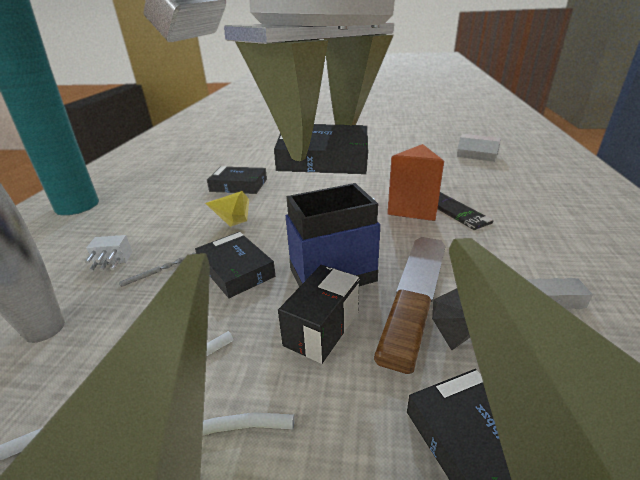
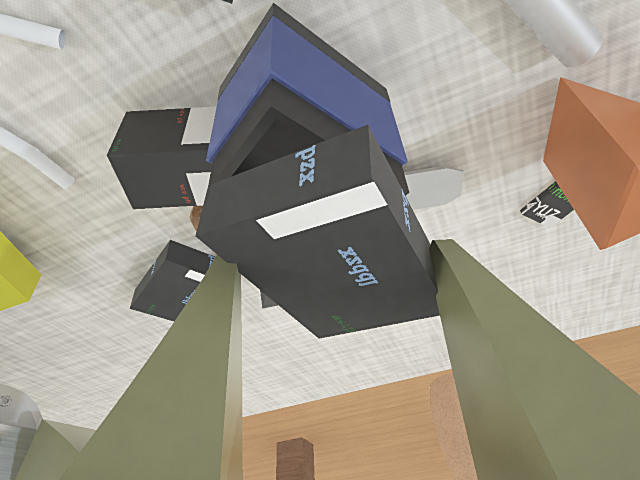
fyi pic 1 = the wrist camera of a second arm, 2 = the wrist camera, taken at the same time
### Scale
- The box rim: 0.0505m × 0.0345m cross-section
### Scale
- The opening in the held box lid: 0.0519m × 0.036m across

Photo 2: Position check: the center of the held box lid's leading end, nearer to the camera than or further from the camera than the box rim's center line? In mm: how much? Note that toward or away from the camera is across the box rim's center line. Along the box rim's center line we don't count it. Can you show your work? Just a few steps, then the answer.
Photo 2: leading end at (338, 230), box rim at (310, 191)
Photo 1: leading end at (323, 158), box rim at (330, 199)
Let g be the gap along the axis, d the offset away from photo 2's camera, and s the offset to the right in photo 2
s ≈ 6.8 mm
In photo 2 it looks 9.9 mm out along the axis: 0.67 g + 0.75 d - 0.03 s = 9.9
In photo 1 it looks 26.3 mm out along the axis: 0.89 g - 0.21 d + 0.4 s = 26.3
Solving: g = 24.5 mm, d = -8.4 mm
=> Nearer, 8.4 mm
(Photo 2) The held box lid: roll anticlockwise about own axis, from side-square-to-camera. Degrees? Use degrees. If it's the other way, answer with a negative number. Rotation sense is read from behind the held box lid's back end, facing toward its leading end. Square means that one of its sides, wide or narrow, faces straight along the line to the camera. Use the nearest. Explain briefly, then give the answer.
Across its leading end, its midline runs from (273, 249) to (412, 208)
Square to the camera, that would run from (262, 229) to (415, 230)
So it's rolled about 26° anticlockwise
=> +26
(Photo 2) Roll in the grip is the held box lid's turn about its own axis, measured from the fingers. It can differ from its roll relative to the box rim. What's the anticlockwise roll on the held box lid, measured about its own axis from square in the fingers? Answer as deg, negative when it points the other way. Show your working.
Across its leading end, its midline runs from (273, 249) to (412, 208)
Square in the fingers, that would run from (261, 226) to (414, 233)
So it's rolled about 29° anticlockwise
=> +29
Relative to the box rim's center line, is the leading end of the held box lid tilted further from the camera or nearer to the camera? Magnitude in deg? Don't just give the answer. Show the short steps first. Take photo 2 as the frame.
Leading end at (338, 230)
10 mm back along its center line: (338, 263)
If it were straight, that would be at (341, 261)
The difference has a component of 2.2 px further from the camera
At about 2.67 px/mm, that's 2.2 / 2.67 = 0.8 mm
Its back end leans asin(0.8 / 10) = 5° that way, so its leading end points nearer to the camera
=> Nearer, 5 degrees
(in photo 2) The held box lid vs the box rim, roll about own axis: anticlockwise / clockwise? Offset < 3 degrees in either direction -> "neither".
Clockwise
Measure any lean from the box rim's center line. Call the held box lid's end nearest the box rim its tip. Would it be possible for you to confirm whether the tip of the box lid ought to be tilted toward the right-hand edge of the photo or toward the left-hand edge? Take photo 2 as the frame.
It ought to be tilted toward the left-hand edge.
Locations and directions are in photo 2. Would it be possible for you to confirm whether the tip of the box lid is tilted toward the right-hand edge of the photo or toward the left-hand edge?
It is tilted toward the right-hand edge.
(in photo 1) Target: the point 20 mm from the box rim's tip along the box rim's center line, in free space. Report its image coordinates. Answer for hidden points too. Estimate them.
(330, 170)
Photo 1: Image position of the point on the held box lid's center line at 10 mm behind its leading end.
(323, 143)
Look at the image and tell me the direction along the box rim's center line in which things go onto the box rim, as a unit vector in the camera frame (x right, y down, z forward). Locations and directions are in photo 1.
[0.04, 0.84, 0.54]
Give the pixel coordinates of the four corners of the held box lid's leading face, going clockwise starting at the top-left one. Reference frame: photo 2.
(208, 184), (368, 123), (442, 266), (320, 295)
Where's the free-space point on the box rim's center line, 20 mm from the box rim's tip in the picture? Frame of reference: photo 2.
(313, 241)
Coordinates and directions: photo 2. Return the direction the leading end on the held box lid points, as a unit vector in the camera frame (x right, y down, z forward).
[0.03, -0.80, 0.60]
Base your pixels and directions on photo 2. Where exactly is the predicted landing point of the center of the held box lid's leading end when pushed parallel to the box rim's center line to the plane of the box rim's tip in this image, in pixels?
(331, 168)
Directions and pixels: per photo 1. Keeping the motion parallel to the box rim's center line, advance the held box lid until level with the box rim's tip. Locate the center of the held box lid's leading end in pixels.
(324, 193)
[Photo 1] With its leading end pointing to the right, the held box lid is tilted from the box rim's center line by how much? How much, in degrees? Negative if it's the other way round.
-2
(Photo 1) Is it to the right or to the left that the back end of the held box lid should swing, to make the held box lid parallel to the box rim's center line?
Left
